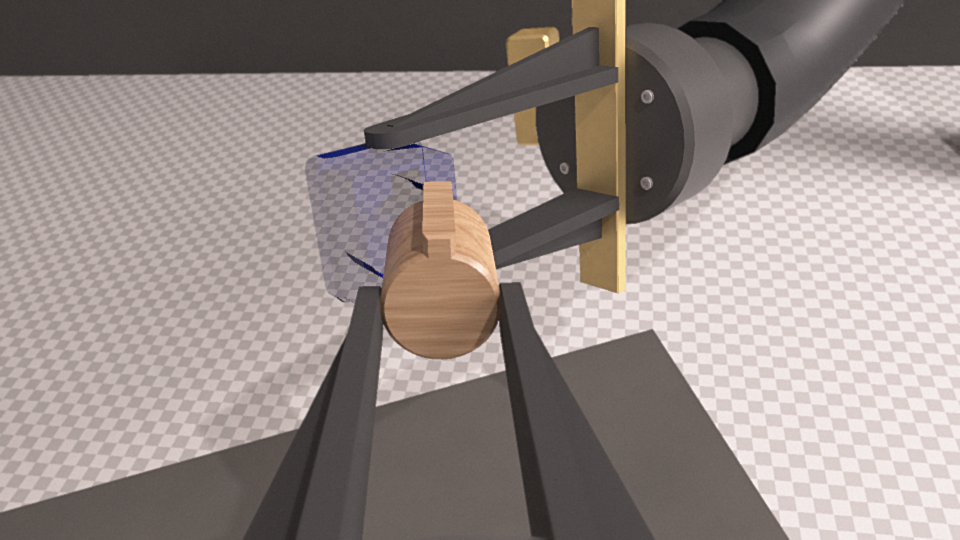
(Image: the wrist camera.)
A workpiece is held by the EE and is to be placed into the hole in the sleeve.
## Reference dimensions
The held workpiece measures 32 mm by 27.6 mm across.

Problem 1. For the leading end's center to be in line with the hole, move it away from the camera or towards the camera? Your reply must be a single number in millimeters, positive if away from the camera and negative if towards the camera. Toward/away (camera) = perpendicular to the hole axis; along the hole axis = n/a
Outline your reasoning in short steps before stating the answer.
Leading end at (439, 244), hole at (413, 235)
Gap along the axis ≈ 16.5 mm
Pushed straight in, it lands at (406, 230)
Its miss has a component of 8.2 px towards the camera
Scale that way ≈ 2.83 px/mm
Offset = 8.2 / 2.83 = 2.9 mm
=> 2.9
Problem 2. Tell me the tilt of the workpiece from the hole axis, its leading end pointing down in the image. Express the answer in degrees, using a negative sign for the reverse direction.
-20
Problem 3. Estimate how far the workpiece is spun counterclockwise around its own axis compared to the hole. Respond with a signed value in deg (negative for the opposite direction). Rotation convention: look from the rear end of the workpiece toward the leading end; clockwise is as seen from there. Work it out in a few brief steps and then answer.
Across its leading end, its midline runs from (392, 245) to (485, 243)
Matched to the hole, that would run from (393, 249) to (485, 240)
So it's rolled about 4° clockwise
=> -4
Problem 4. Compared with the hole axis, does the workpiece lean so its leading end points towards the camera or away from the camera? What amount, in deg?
away, 28°
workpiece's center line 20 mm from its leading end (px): (440, 275)
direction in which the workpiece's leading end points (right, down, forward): [-0.07, -0.41, 0.91]
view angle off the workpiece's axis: 22°
